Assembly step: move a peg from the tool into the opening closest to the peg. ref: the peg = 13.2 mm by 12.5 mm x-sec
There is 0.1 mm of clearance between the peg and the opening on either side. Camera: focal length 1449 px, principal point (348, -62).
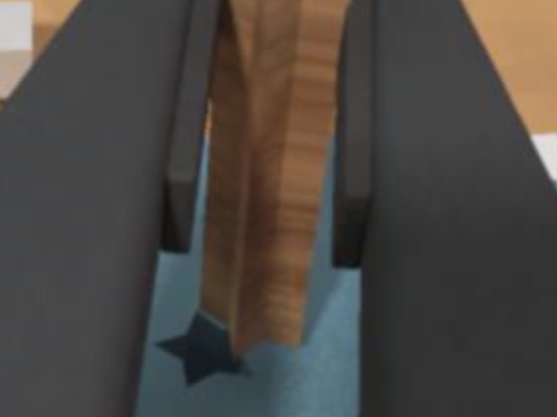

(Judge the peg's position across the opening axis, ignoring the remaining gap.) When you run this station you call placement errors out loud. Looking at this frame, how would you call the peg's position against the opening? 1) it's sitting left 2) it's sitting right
2
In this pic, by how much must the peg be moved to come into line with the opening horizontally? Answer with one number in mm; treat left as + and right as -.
+5.1 mm
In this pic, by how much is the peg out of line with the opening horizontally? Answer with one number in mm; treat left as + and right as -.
-5.1 mm
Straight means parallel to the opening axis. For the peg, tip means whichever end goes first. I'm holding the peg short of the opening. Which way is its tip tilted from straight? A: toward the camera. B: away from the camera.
B
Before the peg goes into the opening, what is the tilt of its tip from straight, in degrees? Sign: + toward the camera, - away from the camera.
-16°
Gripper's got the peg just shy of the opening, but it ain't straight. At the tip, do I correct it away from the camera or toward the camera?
Toward
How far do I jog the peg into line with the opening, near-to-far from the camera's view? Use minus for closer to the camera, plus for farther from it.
-0.8 mm
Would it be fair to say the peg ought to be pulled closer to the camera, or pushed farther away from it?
pulled
